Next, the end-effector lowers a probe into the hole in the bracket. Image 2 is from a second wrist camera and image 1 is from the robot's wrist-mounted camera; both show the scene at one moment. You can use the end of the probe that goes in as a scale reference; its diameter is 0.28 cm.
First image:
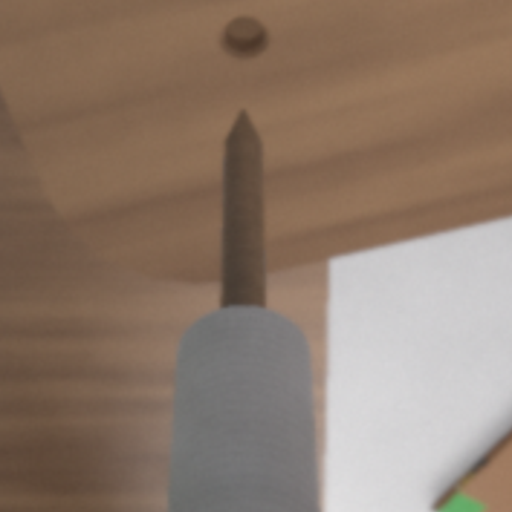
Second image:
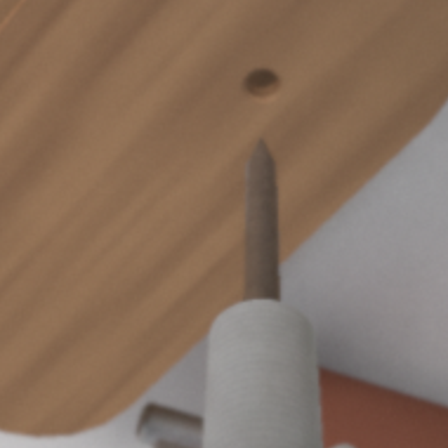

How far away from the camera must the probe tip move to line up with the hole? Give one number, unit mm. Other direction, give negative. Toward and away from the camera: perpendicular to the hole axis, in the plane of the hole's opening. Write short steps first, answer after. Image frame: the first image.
The first image: tip at (243, 111), hole at (244, 36)
The second image: tip at (261, 139), hole at (262, 85)
Let g be the gap along the axis, d the offset away from the first image's camera, and s the offset to the right in the first image
s ≈ -0.1 mm
In the first image it looks 5.5 mm out along the axis: 0.53 g + 0.85 d = 5.5
In the second image it looks 4.9 mm out along the axis: 0.55 g - 0.7 d + 0.46 s = 4.9
Solving: g = 9.6 mm, d = 0.5 mm
=> -0.5
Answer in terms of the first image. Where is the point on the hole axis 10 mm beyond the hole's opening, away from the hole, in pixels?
(244, 108)
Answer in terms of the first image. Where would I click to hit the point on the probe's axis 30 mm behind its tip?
(243, 443)
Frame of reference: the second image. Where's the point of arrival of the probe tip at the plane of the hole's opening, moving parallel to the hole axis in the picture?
(260, 81)
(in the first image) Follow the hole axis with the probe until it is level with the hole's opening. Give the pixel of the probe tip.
(243, 42)
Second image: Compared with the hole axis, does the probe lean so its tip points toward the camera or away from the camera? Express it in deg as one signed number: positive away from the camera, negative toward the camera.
0
